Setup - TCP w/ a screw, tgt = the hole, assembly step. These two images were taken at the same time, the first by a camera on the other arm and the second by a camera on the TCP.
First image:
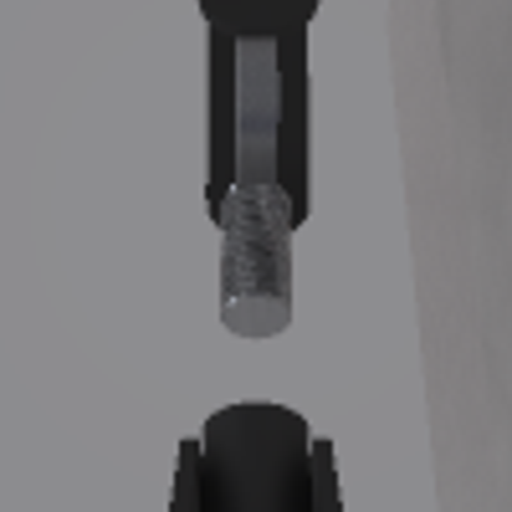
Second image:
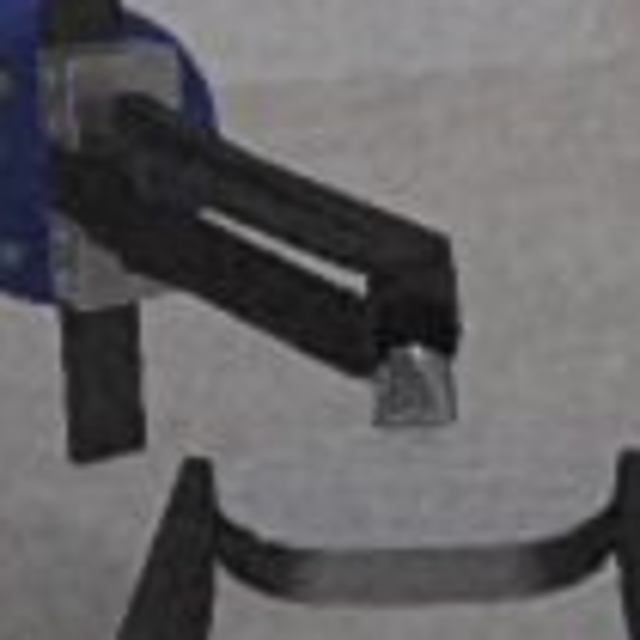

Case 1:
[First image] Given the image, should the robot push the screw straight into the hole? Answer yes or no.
Yes. It's lined up and straight, so push it straight in.
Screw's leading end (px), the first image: (256, 318)
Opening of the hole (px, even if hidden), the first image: (255, 432)
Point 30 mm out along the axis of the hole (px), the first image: (255, 252)
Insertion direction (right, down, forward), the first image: [0.00, 0.73, -0.69]
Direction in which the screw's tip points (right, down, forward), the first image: [0.00, 0.73, -0.69]
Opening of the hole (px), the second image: (412, 332)
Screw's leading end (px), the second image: (414, 381)
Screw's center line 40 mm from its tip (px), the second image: (417, 529)
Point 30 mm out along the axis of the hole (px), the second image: (413, 417)
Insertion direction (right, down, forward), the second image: [-0.04, -0.21, 0.98]
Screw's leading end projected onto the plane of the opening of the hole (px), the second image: (414, 332)
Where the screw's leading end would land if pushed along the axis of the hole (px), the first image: (256, 433)
